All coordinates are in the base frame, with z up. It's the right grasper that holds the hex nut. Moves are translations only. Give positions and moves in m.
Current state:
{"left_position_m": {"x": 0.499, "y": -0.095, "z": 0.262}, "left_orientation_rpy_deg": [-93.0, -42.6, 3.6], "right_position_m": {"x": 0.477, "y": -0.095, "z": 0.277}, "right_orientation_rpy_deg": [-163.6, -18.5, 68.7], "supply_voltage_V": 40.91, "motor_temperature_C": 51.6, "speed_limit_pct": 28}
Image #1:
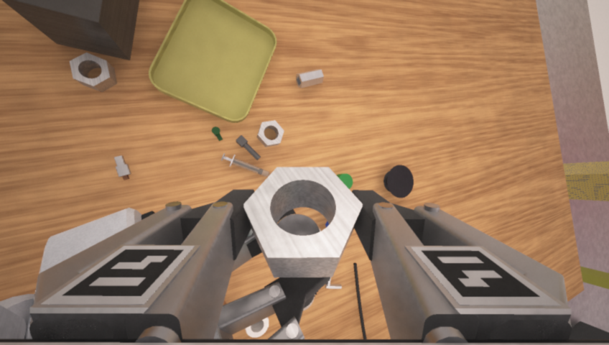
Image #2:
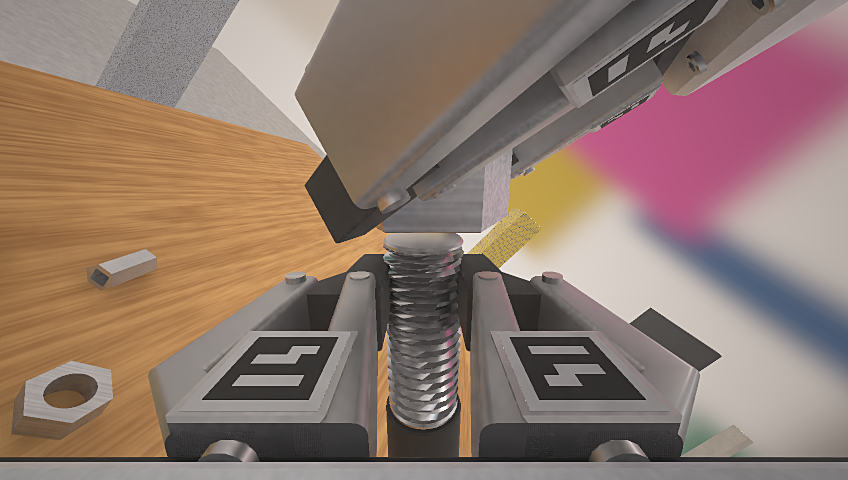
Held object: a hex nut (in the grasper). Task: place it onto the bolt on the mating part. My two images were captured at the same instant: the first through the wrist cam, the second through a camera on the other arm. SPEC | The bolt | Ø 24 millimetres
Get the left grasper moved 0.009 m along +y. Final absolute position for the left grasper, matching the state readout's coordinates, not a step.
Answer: {"x": 0.499, "y": -0.086, "z": 0.262}
